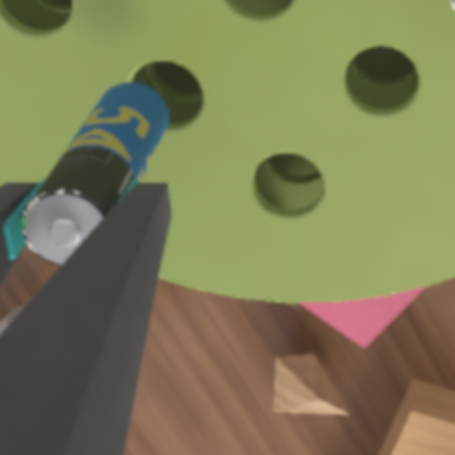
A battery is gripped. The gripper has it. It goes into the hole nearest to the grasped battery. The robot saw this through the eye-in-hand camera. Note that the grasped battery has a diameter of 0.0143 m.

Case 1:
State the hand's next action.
Swing the battery's rear end 3° left, pivoting on its tip. Shift the battery 4 mm right. Then slide it straight in.
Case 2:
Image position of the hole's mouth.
(165, 96)
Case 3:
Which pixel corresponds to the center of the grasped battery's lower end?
(133, 114)
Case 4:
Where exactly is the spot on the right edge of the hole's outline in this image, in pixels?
(202, 95)
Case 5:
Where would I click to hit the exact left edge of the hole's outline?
(127, 96)
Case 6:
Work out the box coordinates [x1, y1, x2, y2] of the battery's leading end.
[97, 81, 169, 146]
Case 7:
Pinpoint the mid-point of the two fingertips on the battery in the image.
(92, 194)
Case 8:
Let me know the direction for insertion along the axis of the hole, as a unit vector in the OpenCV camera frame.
[-0.03, -0.39, 0.92]
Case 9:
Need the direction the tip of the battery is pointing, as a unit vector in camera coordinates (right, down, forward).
[-0.08, -0.39, 0.92]
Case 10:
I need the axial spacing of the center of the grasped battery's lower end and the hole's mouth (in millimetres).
10 mm
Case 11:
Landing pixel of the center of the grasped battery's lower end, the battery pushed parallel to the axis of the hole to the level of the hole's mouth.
(145, 96)
